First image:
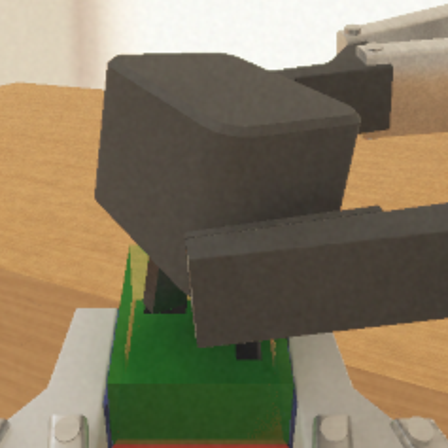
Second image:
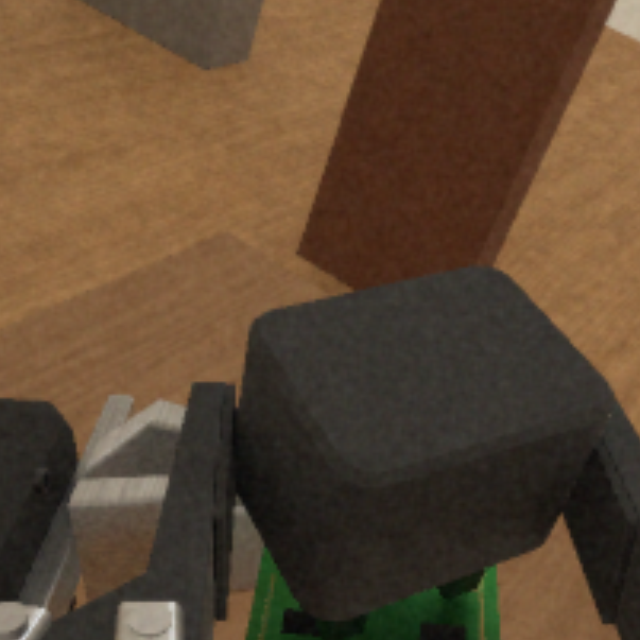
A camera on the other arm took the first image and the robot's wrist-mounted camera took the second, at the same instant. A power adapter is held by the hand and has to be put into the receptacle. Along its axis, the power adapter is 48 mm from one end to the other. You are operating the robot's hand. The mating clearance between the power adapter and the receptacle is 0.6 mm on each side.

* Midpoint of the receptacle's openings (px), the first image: [200, 304]
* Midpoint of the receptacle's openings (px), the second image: [377, 585]
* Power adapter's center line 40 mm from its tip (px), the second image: [422, 395]
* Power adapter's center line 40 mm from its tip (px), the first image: [222, 119]
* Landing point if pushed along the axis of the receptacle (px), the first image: [194, 310]
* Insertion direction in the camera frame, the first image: [0.00, 0.91, 0.42]
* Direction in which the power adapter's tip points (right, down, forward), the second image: [-0.14, 0.71, 0.69]

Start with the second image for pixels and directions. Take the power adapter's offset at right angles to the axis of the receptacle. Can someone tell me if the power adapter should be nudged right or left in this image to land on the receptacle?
It should be nudged right.

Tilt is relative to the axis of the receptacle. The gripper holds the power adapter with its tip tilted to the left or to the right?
The tip is tilted to the left.

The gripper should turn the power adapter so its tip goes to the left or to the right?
So the tip goes to the right.

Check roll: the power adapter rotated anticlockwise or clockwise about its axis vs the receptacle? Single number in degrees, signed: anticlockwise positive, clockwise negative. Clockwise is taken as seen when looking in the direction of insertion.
34
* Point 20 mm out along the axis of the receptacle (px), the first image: [200, 229]
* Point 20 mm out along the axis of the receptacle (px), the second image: [384, 496]
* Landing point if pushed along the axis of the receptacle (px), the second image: [367, 579]

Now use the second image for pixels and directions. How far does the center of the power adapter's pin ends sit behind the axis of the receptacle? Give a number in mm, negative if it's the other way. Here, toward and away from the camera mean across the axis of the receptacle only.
1

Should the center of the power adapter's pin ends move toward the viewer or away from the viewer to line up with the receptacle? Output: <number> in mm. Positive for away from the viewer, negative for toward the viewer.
-1

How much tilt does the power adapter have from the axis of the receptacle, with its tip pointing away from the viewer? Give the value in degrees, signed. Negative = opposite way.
8

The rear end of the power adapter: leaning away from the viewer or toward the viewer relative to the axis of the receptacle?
Toward
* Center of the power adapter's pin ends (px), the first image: [194, 296]
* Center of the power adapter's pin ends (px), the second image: [369, 562]

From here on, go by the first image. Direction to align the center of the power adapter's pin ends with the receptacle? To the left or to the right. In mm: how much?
Right, 1 mm

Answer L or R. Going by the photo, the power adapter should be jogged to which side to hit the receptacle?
R
